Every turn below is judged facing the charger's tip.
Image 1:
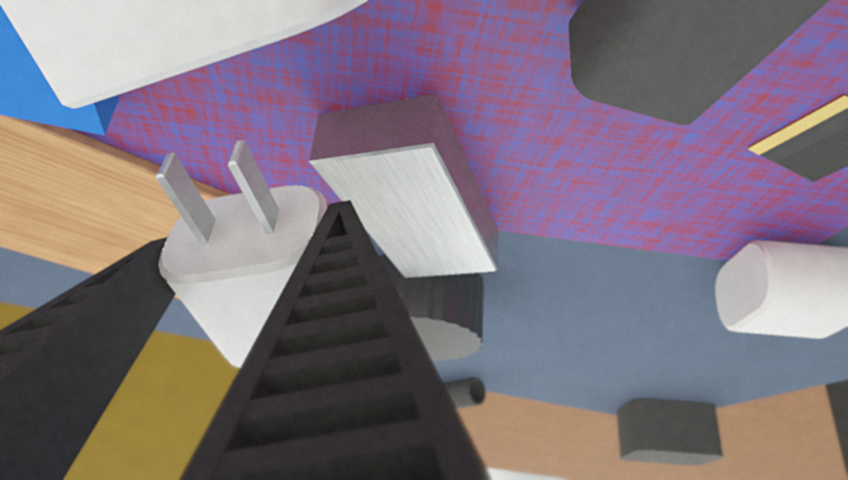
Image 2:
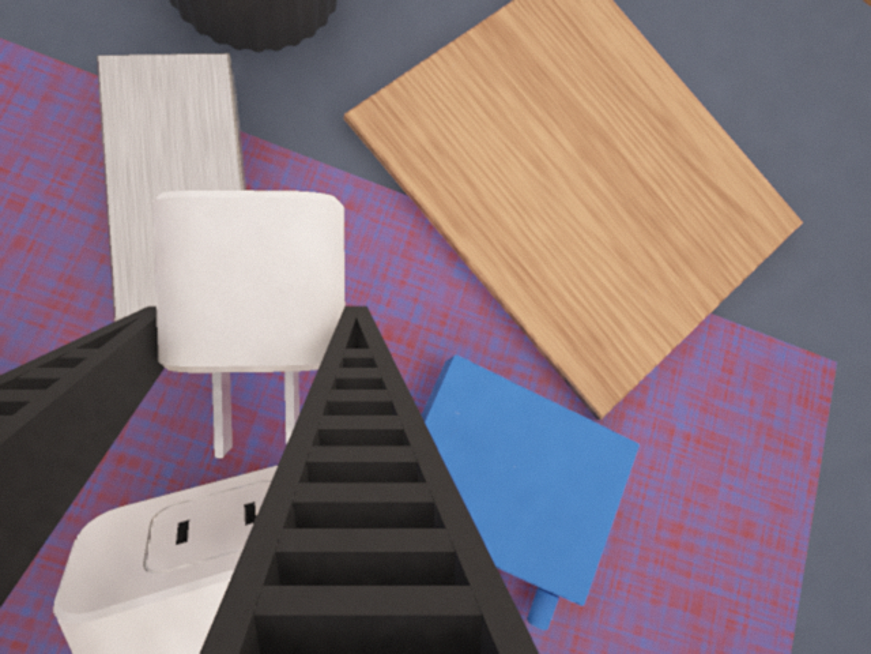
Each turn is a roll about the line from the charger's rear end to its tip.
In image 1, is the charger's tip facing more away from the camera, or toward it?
toward
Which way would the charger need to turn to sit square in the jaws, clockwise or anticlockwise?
anticlockwise
